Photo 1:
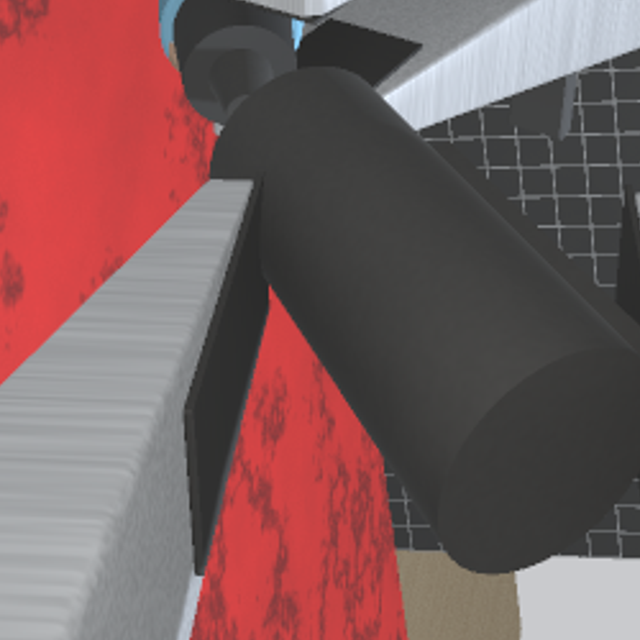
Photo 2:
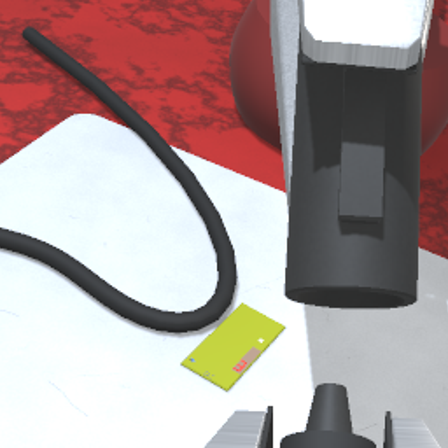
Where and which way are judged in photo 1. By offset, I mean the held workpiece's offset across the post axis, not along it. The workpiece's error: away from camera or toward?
Toward the camera.
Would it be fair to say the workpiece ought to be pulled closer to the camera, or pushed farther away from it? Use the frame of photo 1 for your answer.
pushed
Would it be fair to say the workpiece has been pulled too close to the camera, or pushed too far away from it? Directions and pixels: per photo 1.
pulled
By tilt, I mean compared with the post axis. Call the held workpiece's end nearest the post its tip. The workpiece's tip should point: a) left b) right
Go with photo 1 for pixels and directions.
b
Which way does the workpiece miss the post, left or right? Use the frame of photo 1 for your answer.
right
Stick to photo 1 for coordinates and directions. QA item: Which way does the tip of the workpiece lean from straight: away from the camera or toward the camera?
The tip leans 3° toward the camera.
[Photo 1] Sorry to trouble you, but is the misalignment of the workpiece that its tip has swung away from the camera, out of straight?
No
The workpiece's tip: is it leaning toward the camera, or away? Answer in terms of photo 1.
toward
